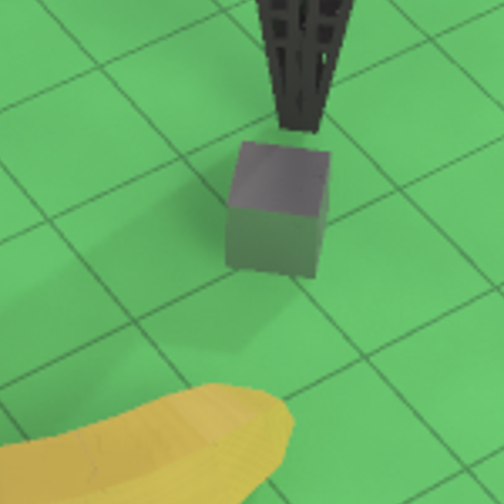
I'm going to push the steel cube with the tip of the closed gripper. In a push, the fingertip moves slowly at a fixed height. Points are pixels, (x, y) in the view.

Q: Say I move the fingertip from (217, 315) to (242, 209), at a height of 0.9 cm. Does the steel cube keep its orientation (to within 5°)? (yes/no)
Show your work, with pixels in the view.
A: In the view, it goes mostly up.
The center of mass is at (278, 209). Projected to the push's height, it's at (278, 214).
The push's line passes left of the center of mass.
Pushing up, left of the center of mass, turns it clockwise.
Answer: no
